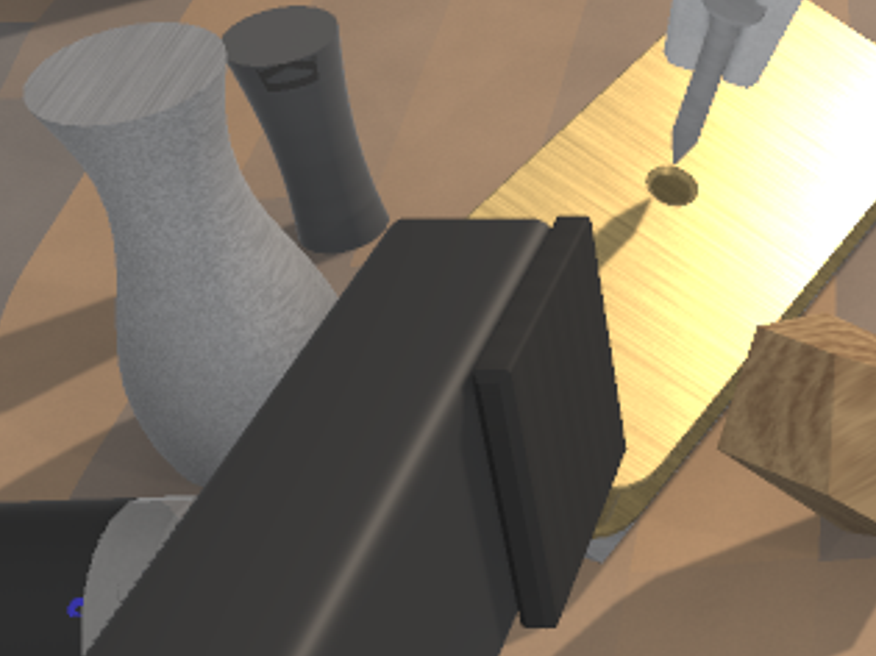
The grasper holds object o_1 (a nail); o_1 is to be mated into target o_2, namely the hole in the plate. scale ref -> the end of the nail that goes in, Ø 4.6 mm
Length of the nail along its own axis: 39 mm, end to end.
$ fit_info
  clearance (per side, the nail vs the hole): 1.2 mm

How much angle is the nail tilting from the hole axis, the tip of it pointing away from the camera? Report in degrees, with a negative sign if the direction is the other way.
0

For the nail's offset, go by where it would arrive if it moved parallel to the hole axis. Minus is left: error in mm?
-0.9 mm

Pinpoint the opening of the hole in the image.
[672, 185]

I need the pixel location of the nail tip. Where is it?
[675, 162]

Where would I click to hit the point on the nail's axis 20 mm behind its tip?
[704, 83]

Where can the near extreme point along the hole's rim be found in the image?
[666, 199]

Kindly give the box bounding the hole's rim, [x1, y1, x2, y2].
[651, 170, 692, 201]

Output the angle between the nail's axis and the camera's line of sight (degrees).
43°

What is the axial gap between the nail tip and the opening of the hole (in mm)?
4.8 mm

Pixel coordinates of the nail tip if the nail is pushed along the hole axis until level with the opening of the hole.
[668, 180]

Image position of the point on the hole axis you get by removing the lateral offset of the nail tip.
[679, 167]

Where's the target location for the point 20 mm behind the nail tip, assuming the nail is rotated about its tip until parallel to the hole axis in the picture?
[705, 83]
